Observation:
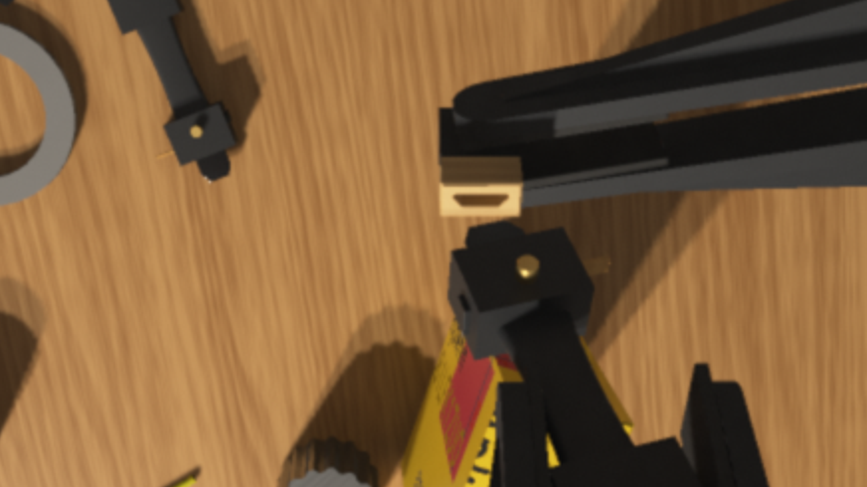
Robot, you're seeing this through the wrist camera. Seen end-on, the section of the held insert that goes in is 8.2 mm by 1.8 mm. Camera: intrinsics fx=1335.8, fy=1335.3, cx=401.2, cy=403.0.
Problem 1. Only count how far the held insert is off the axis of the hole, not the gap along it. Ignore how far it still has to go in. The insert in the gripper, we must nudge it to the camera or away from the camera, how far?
Away from the camera, 13.7 mm.

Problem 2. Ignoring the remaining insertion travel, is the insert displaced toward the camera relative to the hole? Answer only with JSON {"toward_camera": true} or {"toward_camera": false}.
{"toward_camera": true}

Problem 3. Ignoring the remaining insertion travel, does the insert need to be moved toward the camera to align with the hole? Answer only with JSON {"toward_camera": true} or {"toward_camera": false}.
{"toward_camera": false}

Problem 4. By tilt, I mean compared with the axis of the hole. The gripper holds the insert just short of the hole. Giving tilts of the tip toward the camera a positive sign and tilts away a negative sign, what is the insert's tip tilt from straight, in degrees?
+13.5°

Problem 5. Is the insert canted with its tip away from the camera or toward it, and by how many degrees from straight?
Tip toward the camera, 13.5°

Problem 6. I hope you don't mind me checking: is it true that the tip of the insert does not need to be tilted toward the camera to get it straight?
Yes

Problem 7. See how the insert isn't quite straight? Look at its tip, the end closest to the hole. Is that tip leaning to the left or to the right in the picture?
Left

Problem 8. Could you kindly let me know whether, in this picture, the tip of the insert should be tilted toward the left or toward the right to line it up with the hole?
The tip should be tilted toward the right.
